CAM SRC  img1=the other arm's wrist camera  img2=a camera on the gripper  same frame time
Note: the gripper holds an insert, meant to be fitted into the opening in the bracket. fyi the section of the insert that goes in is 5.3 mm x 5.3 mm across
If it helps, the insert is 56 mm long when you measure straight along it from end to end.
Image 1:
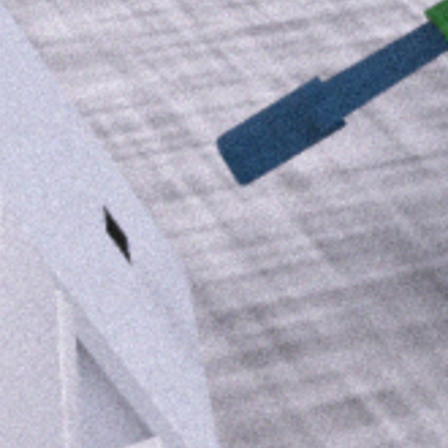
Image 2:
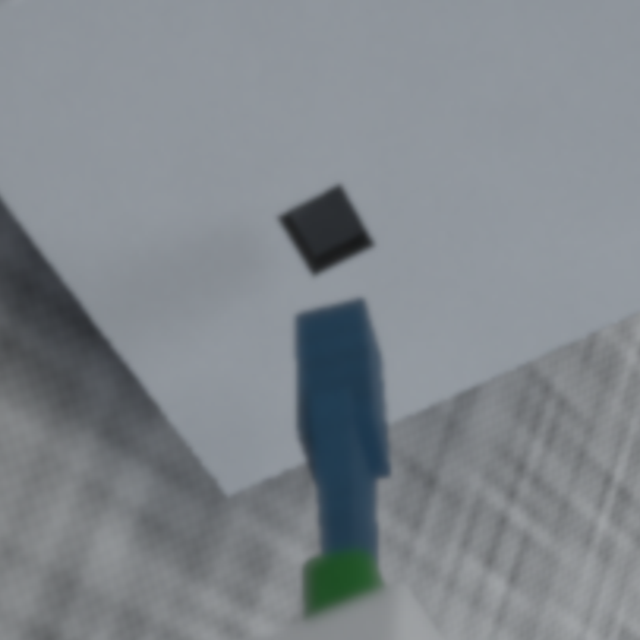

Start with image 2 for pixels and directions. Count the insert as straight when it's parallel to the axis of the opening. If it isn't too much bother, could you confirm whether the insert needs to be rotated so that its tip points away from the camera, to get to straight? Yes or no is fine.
Yes
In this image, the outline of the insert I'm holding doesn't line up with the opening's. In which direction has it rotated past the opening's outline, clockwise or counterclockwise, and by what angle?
Clockwise, 14°.
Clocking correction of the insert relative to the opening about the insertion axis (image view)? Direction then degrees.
CCW 14 deg
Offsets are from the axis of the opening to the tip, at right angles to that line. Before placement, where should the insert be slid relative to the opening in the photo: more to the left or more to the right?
It should be slid more to the left.
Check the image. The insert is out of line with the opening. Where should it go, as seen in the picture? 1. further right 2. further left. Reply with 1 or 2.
2
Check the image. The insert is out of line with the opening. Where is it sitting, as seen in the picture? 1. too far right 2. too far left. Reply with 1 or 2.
1
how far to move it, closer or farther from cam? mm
farther, 1 mm
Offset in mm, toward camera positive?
1 mm
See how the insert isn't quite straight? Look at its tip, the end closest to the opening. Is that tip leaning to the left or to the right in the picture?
Left
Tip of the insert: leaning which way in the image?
Left
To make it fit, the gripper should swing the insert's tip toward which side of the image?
Right
